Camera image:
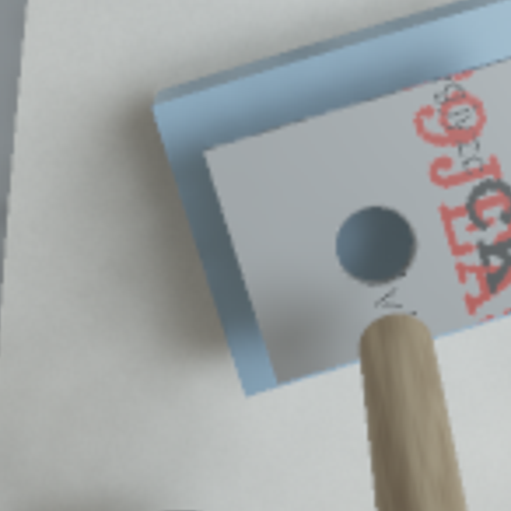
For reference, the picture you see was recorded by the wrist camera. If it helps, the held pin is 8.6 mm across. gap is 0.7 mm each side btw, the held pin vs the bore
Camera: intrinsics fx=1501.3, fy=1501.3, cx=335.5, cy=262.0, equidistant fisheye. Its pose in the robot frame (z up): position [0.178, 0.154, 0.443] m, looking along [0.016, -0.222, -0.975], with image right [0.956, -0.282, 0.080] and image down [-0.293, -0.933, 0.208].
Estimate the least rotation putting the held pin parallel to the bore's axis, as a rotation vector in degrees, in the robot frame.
[-11, 6, 0]
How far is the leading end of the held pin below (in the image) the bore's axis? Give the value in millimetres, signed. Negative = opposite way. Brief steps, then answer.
Tip at (396, 347), bore at (375, 246)
Gap along the axis ≈ 17.4 mm
Pushed straight in, it lands at (379, 310)
Its miss has a component of 64.1 px down in the image
Scale that way ≈ 7.82 px/mm
Offset = 64.1 / 7.82 = 8.2 mm
Final answer: 8.2
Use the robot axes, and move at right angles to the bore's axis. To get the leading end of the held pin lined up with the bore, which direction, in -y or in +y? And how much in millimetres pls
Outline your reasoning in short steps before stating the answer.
Move right ≈ -0.6 mm, along [0.96, -0.28, 0.00]
Move down in the image ≈ -8.2 mm, along [-0.28, -0.96, 0.00]
y: -0.6 × -0.28 + -8.2 × -0.96 = 8.0 mm
Final answer: +y, 8.0 mm
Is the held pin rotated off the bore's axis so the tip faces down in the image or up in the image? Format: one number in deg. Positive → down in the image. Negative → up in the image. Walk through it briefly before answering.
Tip at (396, 347)
30 mm back along its center line: (418, 490)
If it were straight, that would be at (433, 429)
The difference has a component of 62.3 px down in the image
At about 9.8 px/mm, that's 62.3 / 9.8 = 6.4 mm
Its rear end leans asin(6.4 / 30) = 12° that way, so its tip points up in the image
Final answer: -12
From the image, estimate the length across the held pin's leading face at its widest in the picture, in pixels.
75 px
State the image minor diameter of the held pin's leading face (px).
66 px
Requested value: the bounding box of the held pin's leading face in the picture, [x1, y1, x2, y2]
[359, 313, 433, 379]
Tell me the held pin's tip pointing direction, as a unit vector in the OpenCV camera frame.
[-0.04, -0.41, 0.91]
